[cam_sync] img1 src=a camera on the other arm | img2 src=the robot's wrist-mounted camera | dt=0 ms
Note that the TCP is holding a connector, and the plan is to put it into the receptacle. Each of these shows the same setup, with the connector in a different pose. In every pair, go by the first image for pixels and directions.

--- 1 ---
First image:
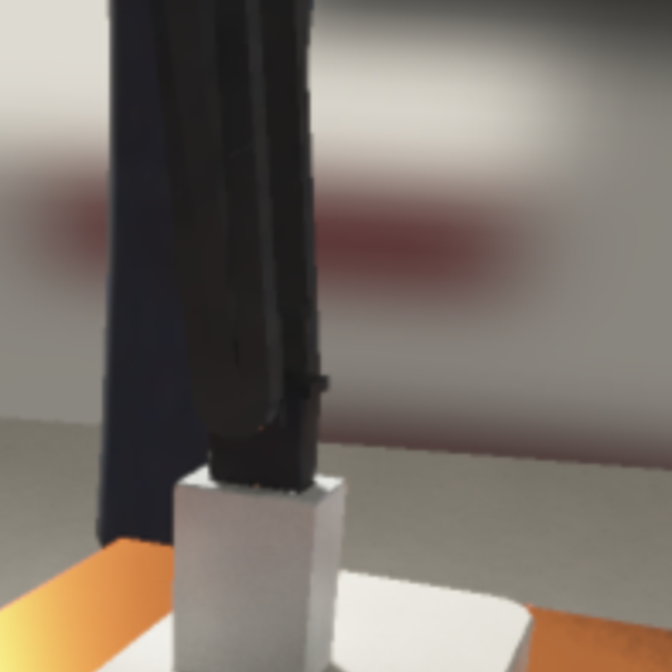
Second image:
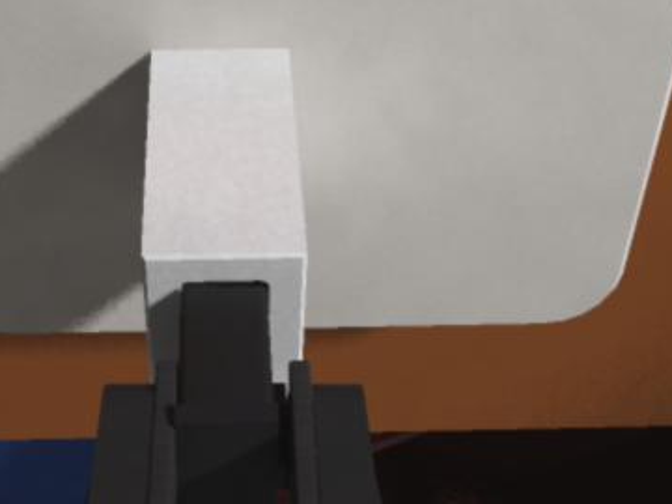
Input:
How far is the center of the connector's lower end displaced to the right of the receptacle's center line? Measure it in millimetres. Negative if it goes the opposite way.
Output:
-0.1
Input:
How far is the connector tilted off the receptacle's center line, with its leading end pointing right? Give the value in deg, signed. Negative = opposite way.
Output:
0
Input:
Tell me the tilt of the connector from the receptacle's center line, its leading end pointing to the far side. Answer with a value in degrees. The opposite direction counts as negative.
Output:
0
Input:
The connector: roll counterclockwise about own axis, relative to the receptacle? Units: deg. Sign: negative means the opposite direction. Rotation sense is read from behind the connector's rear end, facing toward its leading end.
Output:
0
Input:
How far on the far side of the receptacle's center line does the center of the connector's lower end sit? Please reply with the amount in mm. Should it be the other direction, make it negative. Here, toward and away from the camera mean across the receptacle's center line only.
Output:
-0.1

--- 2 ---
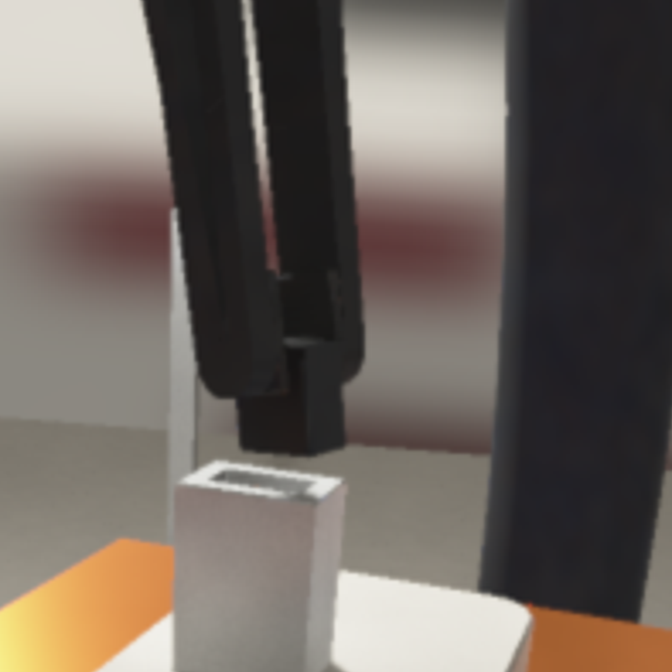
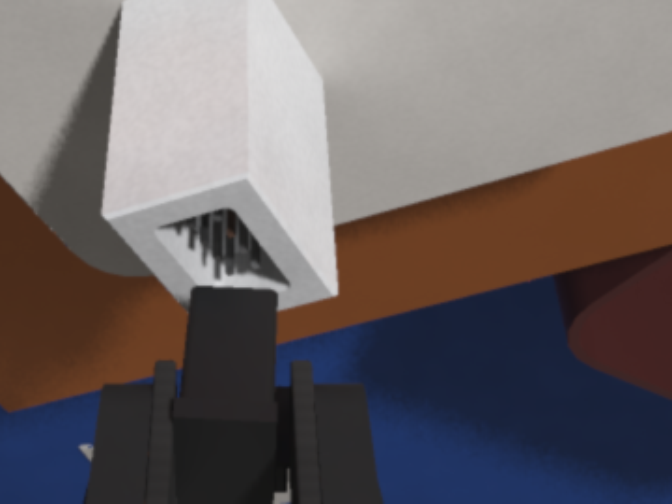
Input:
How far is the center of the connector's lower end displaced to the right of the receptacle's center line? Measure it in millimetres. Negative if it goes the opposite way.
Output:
4.3
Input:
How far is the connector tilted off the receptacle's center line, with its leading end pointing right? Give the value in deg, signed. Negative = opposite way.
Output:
8
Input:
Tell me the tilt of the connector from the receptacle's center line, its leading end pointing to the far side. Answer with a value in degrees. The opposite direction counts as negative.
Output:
-3
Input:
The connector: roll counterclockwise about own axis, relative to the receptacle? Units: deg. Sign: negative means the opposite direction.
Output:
-25
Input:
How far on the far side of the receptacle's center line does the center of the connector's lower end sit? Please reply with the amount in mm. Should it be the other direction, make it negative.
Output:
-2.7

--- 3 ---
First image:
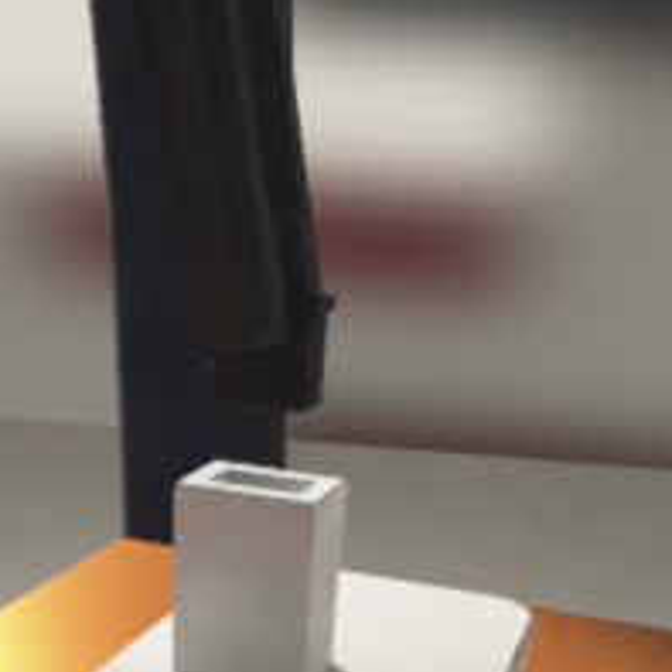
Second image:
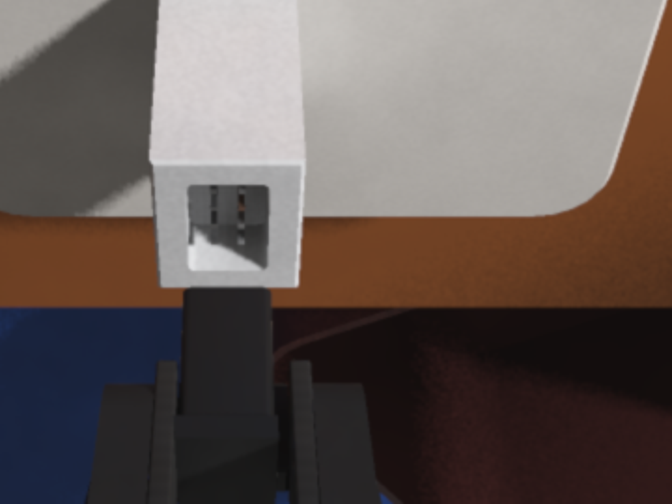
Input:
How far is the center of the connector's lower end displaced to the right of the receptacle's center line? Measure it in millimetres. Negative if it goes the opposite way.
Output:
0.0
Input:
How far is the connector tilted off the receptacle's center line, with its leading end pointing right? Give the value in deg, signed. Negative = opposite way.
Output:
0
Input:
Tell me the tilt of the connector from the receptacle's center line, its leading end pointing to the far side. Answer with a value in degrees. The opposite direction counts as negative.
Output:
0
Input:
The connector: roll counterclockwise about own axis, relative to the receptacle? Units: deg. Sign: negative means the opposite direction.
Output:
0
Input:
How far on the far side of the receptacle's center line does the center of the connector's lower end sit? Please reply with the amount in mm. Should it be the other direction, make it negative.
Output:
0.0

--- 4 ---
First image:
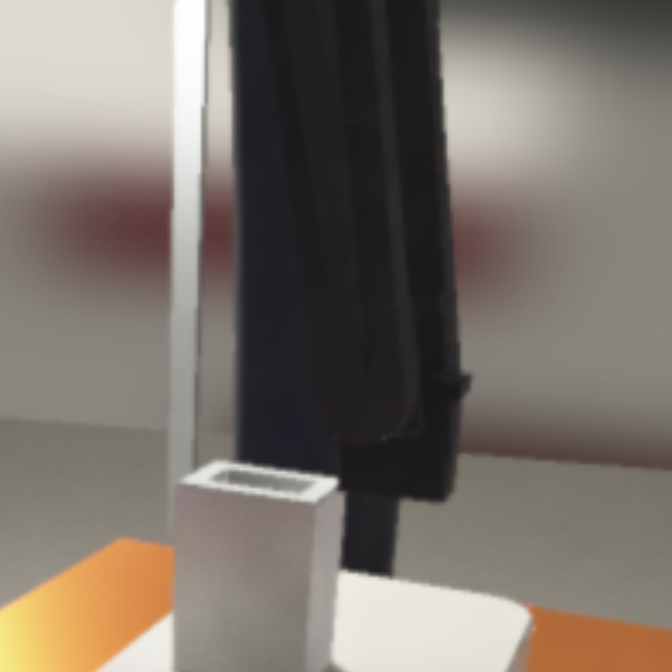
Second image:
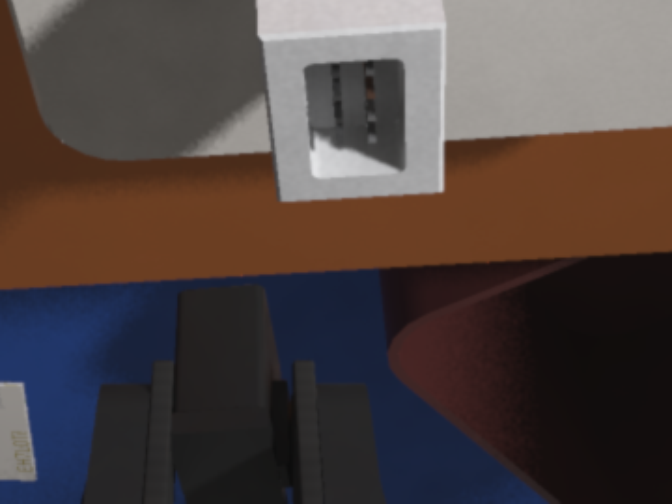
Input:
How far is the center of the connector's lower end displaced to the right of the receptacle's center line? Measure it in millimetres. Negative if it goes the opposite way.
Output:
19.5
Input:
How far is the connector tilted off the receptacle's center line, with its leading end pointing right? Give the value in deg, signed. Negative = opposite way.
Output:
2
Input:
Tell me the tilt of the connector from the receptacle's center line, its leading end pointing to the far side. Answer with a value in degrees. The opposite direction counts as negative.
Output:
-1
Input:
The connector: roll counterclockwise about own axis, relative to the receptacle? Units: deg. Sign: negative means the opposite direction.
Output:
2
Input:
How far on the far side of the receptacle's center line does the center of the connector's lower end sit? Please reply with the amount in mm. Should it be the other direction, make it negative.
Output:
-19.9

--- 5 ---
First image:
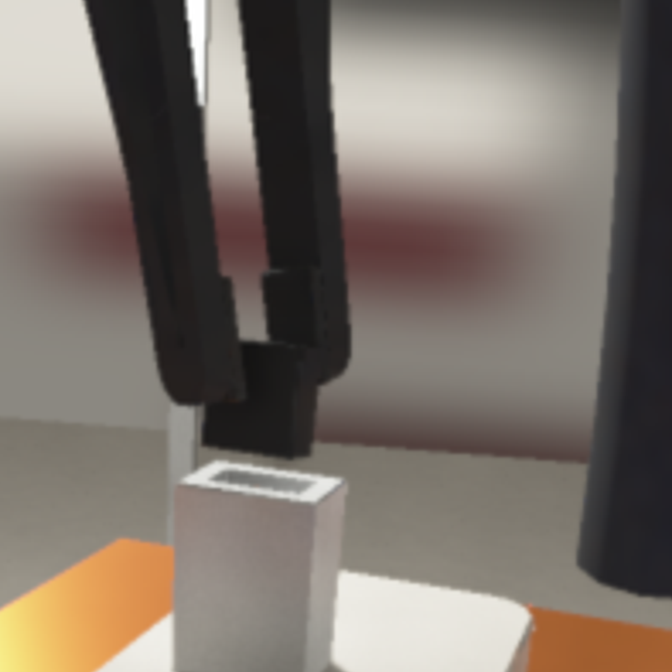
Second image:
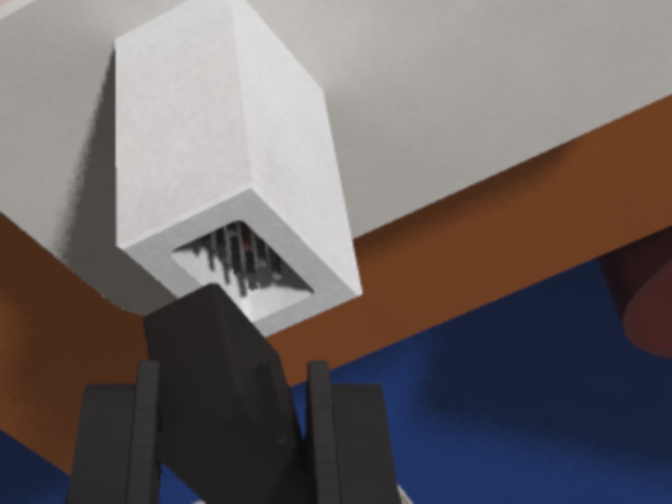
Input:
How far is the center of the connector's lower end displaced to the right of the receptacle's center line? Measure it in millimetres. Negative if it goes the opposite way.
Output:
-1.2
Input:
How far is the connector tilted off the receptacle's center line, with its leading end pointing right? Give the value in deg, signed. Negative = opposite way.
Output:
-2
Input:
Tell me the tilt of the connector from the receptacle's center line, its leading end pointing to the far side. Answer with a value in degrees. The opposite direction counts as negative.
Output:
-7
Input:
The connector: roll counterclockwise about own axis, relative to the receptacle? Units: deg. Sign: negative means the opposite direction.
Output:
-5
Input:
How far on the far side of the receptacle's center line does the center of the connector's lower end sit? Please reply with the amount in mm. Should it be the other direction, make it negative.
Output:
-4.3

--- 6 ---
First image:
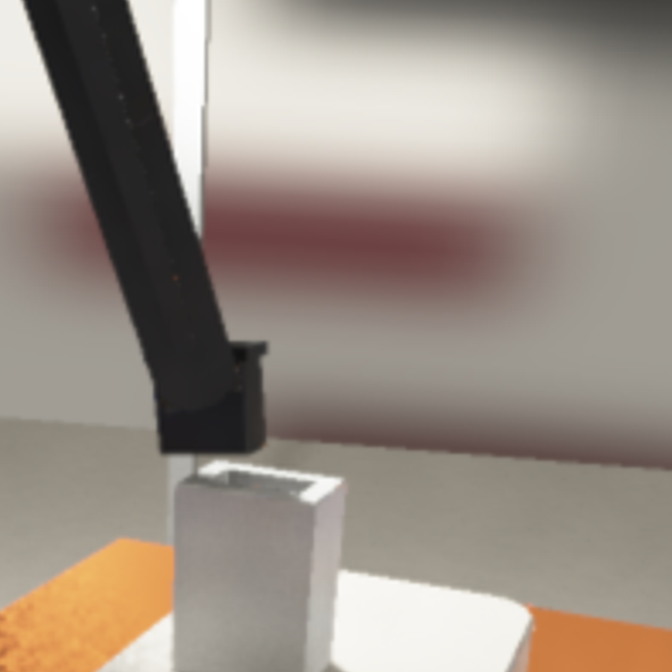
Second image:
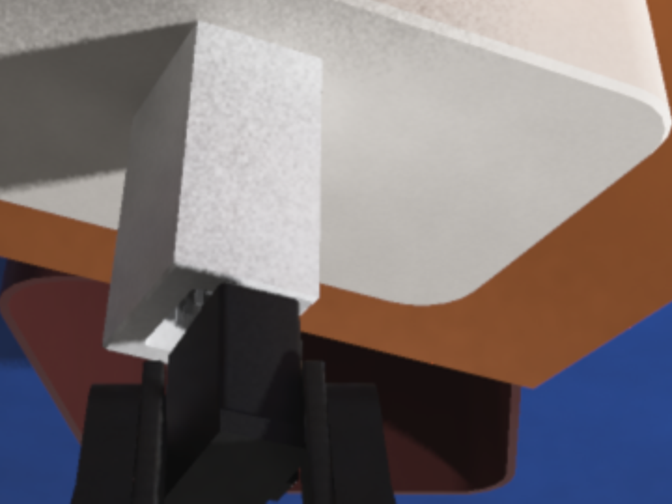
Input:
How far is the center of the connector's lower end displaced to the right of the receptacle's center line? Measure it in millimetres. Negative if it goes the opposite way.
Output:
-7.7
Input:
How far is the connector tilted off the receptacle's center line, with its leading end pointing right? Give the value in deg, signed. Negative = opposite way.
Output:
7
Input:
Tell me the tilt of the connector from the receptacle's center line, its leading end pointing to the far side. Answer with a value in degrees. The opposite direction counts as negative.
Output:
-3
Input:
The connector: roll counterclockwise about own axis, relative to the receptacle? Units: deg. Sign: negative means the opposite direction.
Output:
1
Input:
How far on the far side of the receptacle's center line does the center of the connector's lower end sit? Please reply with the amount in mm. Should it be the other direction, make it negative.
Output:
2.7
